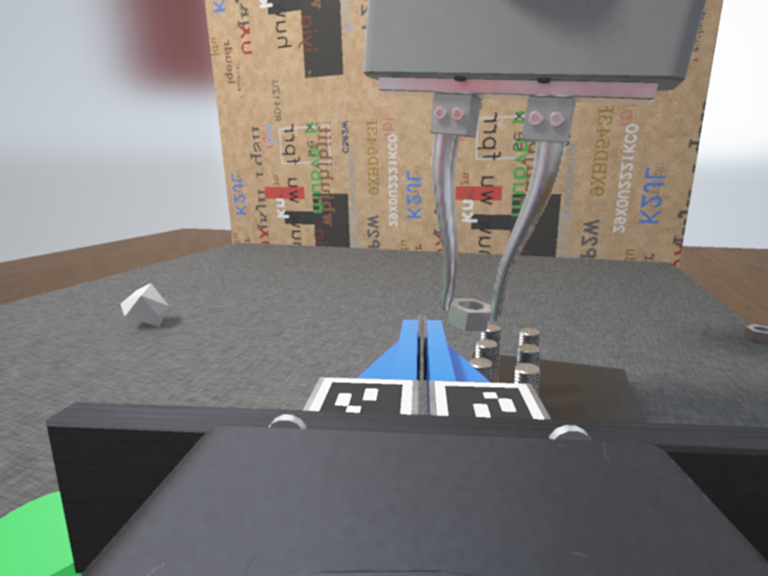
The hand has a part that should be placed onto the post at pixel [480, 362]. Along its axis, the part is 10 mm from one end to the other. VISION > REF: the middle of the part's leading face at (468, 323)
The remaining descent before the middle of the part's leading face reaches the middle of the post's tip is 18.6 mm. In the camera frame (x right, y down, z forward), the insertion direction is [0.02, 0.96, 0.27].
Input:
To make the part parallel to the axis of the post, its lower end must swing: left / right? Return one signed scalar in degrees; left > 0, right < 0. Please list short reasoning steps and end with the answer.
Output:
Lower end at (468, 323)
10 mm back along its center line: (471, 305)
If it were straight, that would be at (469, 305)
The difference has a component of 2.2 px right
At about 2.04 px/mm, that's 2.2 / 2.04 = 1.1 mm
Its back end leans asin(1.1 / 10) = 6° that way, so its lower end points left
Final answer: -6
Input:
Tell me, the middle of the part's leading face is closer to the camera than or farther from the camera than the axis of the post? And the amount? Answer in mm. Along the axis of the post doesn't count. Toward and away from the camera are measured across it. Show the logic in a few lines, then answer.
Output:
Lower end at (468, 323), post at (480, 362)
Gap along the axis ≈ 18.6 mm
Pushed straight on, it lands at (467, 357)
Its miss has a component of 3.5 px farther from the camera
Scale that way ≈ 0.83 px/mm
Offset = 3.5 / 0.83 = 4.2 mm
Final answer: Farther, 4.2 mm
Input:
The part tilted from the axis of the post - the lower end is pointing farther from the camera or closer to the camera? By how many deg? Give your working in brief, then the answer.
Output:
If it were straight, the part would be seen about 70° from end-on
It's seen about 69° from end-on
Its back end leans 70 - 69 = 1° closer to the camera, so its lower end points farther from the camera
Final answer: Farther, 1°
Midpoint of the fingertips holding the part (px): (469, 313)
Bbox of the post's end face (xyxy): [469, 357, 492, 367]
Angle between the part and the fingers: 0°
